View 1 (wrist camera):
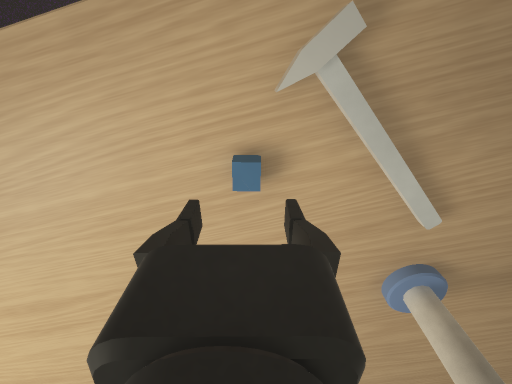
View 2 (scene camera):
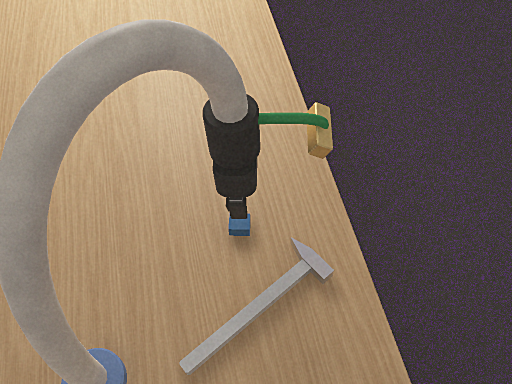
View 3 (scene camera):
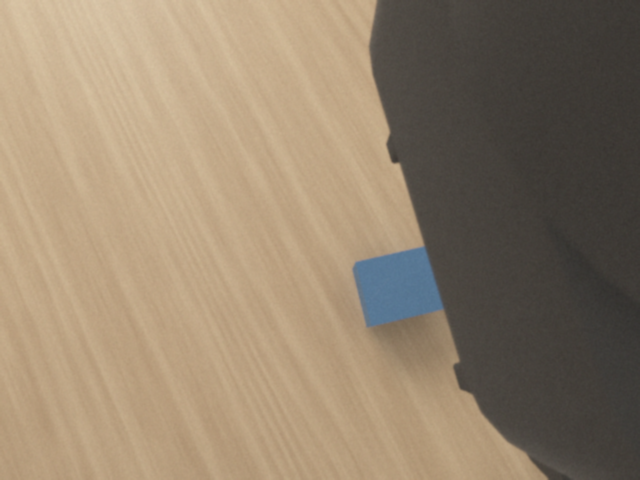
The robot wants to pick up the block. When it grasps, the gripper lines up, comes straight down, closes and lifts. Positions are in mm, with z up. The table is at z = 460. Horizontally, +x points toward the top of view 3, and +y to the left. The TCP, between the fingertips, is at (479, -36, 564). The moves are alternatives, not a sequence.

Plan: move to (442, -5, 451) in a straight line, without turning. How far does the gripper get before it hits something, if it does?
About 88 mm

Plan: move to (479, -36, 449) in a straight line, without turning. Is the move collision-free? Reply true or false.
false

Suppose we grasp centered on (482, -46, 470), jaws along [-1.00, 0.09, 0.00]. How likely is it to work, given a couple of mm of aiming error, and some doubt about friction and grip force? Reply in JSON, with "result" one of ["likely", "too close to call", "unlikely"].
{"result": "likely"}

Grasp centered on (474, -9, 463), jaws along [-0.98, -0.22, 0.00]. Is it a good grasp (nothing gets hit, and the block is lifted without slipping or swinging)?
Yes.

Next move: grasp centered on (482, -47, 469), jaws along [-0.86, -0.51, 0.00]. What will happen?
It's held firmly, and lifts cleanly.

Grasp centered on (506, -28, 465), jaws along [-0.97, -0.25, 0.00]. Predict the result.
A finger hits the block on the way in.

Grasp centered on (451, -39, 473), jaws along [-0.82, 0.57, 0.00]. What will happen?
It slips out as the fingers close.

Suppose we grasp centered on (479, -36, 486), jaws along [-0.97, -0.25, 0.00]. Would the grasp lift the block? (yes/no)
no

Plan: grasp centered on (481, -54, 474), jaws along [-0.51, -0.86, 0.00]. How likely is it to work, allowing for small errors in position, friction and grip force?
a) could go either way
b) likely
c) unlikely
c
